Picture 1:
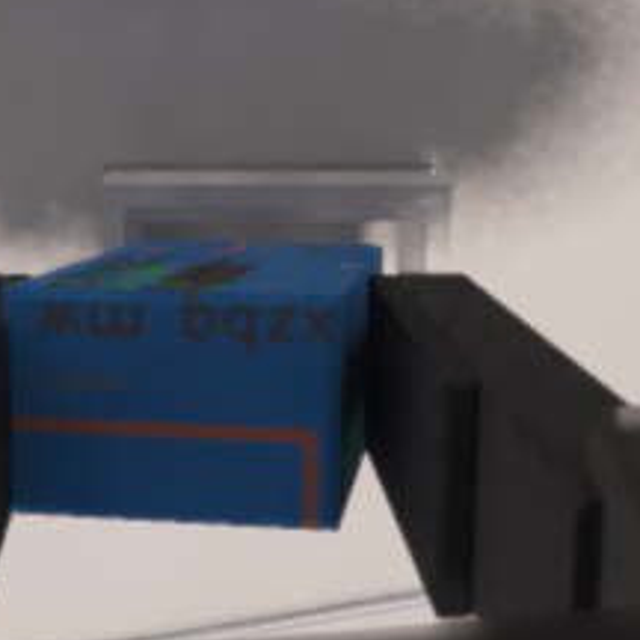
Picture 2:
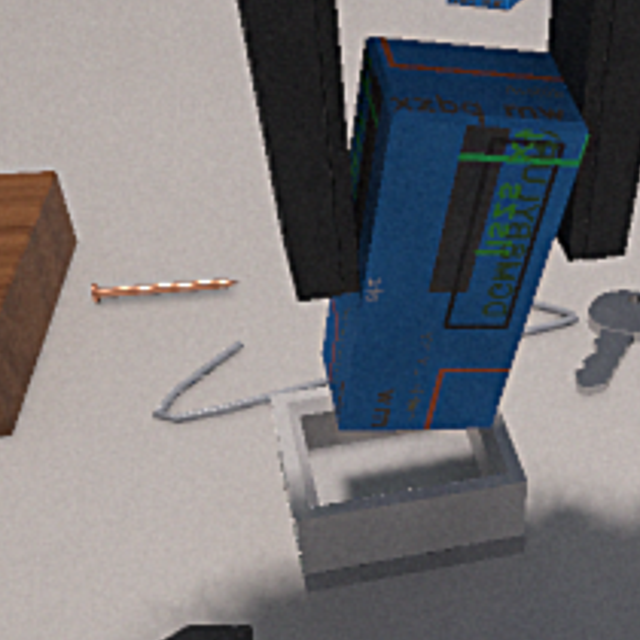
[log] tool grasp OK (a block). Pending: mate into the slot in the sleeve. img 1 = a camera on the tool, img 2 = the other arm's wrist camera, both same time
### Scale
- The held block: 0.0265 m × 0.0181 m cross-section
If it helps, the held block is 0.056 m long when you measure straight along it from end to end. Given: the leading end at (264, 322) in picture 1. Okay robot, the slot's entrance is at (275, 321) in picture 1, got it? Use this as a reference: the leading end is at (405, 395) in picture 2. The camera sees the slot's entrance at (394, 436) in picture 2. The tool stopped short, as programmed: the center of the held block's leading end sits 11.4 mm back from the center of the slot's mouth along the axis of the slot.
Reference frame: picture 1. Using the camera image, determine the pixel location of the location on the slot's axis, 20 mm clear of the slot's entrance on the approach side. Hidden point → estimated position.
(286, 359)
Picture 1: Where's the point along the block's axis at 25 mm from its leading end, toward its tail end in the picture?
(229, 353)
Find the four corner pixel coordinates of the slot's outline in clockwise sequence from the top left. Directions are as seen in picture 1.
(141, 224), (411, 224), (405, 417), (142, 417)
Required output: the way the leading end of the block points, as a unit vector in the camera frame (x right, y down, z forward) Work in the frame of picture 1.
[0.19, -0.10, 0.98]
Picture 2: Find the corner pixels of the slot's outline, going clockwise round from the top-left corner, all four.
(298, 407), (463, 381), (495, 467), (318, 497)
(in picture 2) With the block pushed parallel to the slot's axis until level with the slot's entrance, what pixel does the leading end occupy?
(407, 443)
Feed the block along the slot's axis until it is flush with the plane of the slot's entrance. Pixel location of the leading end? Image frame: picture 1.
(258, 303)
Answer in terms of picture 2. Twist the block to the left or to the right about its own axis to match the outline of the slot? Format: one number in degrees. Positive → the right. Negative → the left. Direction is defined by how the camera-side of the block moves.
0
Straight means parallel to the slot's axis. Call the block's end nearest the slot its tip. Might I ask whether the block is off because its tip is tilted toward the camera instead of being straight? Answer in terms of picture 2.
No
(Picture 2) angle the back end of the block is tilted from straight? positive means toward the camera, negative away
+3°
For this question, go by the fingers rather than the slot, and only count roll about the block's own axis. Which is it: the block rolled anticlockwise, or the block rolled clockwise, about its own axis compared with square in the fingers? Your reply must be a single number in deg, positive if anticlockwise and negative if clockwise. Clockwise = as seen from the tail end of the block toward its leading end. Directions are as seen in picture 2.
0
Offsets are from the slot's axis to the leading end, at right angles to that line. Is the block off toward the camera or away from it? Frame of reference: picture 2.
toward
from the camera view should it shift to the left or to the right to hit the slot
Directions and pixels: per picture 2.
to the left
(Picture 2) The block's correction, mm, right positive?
-2 mm
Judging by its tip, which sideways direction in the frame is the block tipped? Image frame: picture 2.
Left
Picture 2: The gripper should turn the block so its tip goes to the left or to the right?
So the tip goes to the right.
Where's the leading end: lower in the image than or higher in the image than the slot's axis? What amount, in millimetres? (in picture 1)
higher, 2 mm
